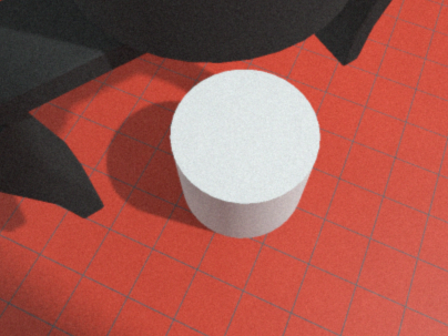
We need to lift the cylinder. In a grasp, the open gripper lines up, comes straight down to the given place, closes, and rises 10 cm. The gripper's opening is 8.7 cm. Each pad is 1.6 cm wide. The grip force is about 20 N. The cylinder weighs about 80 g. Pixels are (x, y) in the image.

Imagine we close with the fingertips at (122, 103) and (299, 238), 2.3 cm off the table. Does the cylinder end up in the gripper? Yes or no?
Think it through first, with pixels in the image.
Way in: clear.
The fingers overlap it by 2.1 cm from their tips.
Width at the pads: 4.9 cm
Once gripped, the pads press on it about 15° from head-on.
Weight: about 80 g
Center of mass: (243, 157), 1.2 cm horizontally from the middle of where it's gripped
The pads can hold that.
Answer: Yes
